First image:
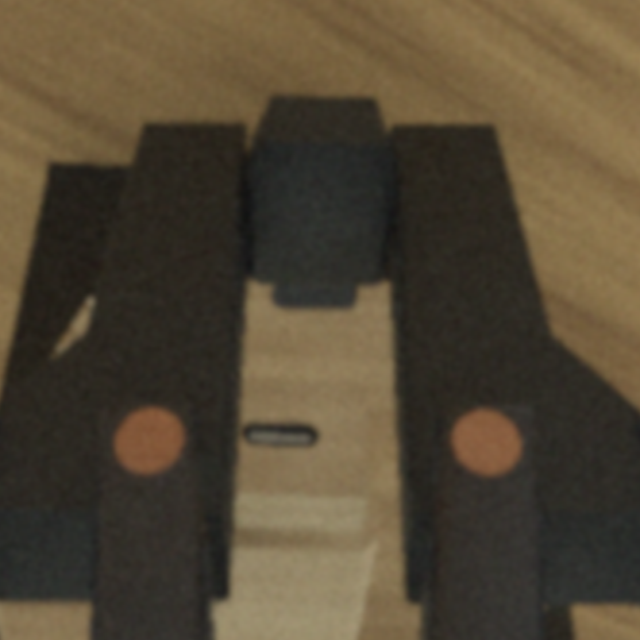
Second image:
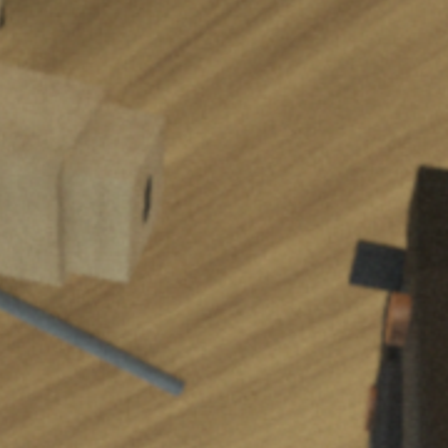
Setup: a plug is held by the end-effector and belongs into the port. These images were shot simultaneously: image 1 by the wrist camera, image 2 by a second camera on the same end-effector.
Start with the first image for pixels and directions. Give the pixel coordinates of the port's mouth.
(280, 434)
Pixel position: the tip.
(314, 300)
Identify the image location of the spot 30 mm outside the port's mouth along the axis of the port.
(296, 276)
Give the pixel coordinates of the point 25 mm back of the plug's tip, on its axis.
(323, 127)
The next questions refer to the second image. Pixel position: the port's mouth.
(147, 200)
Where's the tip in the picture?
(352, 261)
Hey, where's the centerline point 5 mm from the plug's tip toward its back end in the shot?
(388, 268)
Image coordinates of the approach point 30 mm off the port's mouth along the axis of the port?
(368, 247)
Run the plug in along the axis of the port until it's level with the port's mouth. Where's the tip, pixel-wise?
(143, 217)
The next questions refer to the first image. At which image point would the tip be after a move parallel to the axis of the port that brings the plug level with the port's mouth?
(297, 447)
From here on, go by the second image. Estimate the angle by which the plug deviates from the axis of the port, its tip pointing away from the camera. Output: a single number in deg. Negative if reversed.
2
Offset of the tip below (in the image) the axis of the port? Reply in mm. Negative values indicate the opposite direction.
2.3
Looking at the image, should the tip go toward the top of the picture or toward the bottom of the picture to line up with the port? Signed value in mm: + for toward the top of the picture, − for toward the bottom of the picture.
2.3
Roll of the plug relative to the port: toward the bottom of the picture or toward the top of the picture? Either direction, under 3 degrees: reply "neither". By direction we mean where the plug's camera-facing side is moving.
neither
